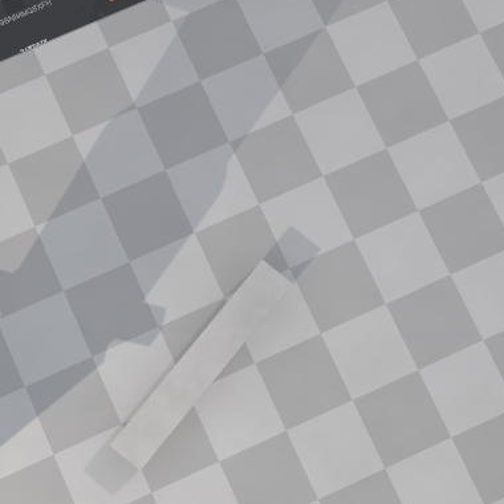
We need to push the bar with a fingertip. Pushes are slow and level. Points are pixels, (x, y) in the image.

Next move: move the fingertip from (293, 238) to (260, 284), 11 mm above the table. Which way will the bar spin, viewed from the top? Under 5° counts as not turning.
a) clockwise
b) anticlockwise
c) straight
c
